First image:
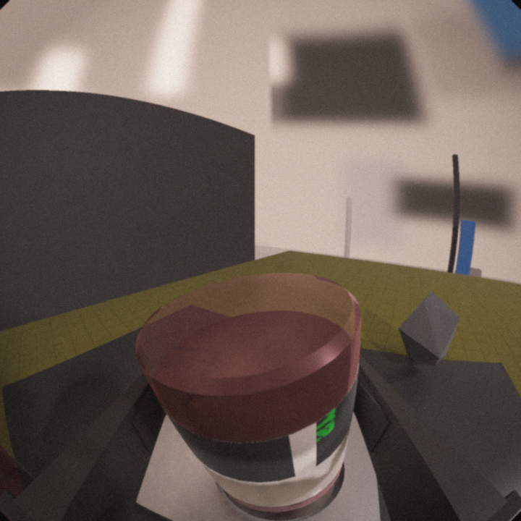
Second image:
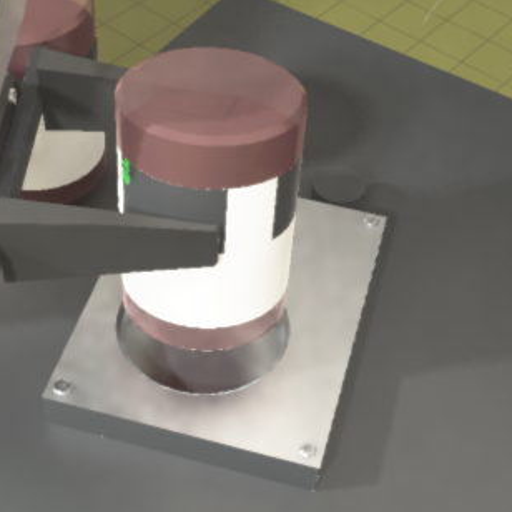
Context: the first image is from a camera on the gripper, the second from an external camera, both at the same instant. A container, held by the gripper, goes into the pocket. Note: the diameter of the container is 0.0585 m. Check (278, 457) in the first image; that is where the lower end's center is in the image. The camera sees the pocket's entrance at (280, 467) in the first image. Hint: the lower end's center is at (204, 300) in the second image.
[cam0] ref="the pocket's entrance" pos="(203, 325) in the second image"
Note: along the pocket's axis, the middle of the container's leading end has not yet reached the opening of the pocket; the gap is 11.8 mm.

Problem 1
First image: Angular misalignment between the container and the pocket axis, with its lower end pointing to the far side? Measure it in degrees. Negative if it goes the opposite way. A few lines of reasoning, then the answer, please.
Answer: If it were straight, the container would be seen about 28° from end-on
It's seen about 27° from end-on
Its rear end leans 28 - 27 = 1° to the near side, so its lower end points to the far side
Answer: 1
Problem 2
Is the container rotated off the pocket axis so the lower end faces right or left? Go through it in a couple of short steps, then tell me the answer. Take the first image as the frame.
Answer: Lower end at (278, 457)
50 mm back along its center line: (261, 390)
If it were straight, that would be at (285, 388)
The difference has a component of 23.9 px left
At about 3.11 px/mm, that's 23.9 / 3.11 = 7.7 mm
Its rear end leans asin(7.7 / 50) = 9° that way, so its lower end points right
Answer: right
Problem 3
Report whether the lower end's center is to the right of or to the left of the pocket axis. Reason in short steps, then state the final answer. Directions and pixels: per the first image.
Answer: Lower end at (278, 457), pocket at (280, 467)
Gap along the axis ≈ 11.8 mm
Pushed straight in, it lands at (277, 467)
Its miss has a component of 3.2 px left
Scale that way ≈ 2.03 px/mm
Offset = 3.2 / 2.03 = 1.6 mm
Answer: left
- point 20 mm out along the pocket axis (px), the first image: (282, 449)
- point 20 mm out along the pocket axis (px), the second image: (204, 288)
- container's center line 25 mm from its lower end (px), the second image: (206, 243)
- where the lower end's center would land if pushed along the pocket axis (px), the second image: (203, 321)
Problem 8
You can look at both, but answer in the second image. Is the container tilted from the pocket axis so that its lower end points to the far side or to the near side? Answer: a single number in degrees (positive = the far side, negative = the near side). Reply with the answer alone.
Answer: -9
